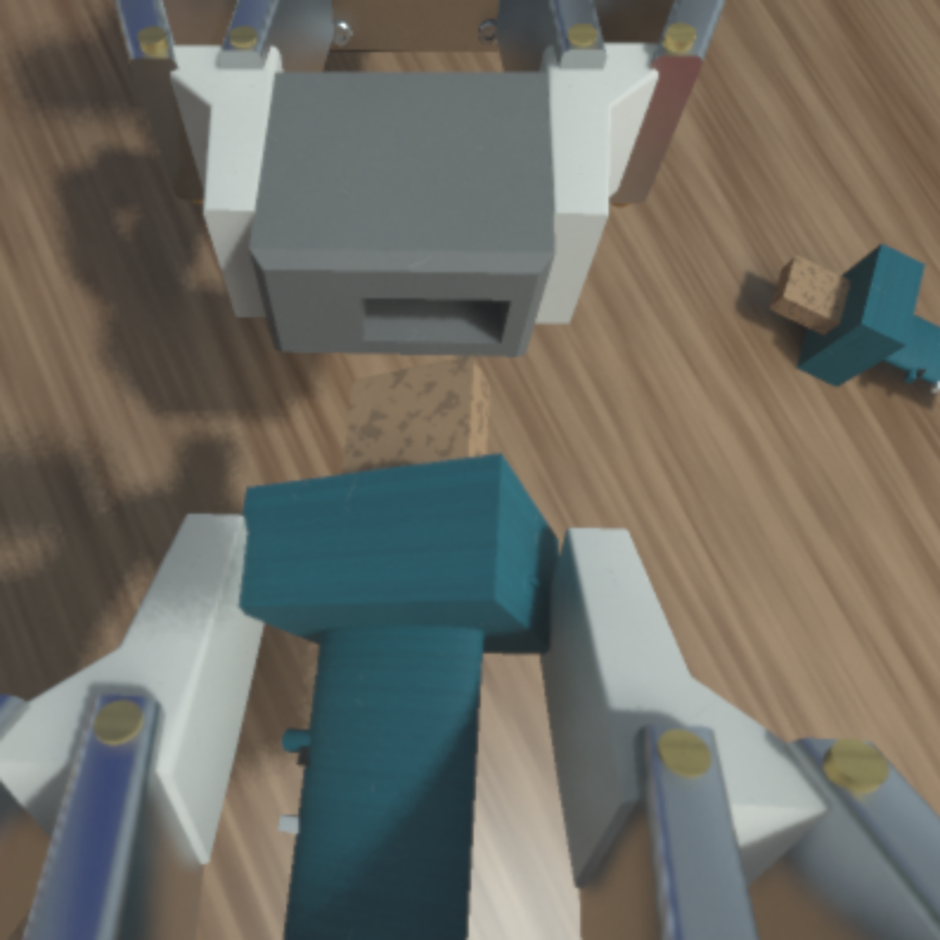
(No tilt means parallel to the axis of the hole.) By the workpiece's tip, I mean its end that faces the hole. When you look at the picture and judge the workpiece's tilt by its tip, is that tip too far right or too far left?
The tip is too far right.
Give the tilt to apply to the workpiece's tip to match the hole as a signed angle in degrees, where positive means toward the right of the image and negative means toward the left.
-3°
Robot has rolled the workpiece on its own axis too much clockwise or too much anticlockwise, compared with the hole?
anticlockwise
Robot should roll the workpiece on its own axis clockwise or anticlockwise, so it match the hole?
clockwise
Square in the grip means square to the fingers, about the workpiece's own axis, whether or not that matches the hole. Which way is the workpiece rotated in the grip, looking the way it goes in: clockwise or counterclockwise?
counterclockwise
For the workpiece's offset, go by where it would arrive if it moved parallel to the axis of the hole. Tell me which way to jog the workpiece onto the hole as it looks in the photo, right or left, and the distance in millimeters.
Right, 1.8 millimeters
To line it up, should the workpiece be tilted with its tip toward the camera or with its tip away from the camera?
Tilt it 3° with its tip away from the camera.
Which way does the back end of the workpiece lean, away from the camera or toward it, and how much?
Away from the camera, 3 degrees.
